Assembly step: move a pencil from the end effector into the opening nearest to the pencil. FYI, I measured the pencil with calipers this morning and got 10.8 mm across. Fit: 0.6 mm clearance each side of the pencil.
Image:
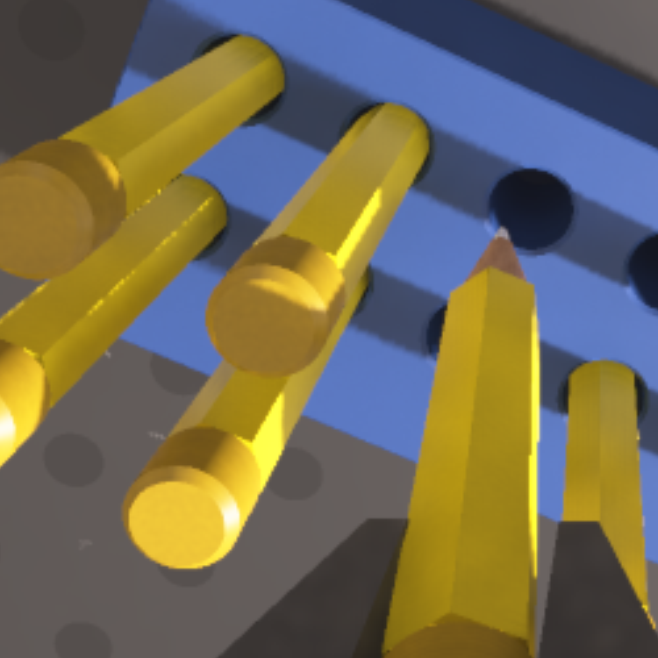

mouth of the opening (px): (530, 211)
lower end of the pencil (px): (502, 231)
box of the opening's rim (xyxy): [487, 169, 573, 251]
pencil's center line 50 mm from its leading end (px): (483, 426)
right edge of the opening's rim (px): (572, 219)
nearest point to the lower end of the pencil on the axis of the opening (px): (526, 229)
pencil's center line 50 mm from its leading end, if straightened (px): (456, 416)
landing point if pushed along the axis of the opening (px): (506, 213)
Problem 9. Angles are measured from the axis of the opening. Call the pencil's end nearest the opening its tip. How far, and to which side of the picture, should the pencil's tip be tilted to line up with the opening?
3.0° to the right
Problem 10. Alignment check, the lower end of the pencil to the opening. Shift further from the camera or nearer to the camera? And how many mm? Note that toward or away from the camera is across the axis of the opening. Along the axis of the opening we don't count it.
nearer, 1 mm
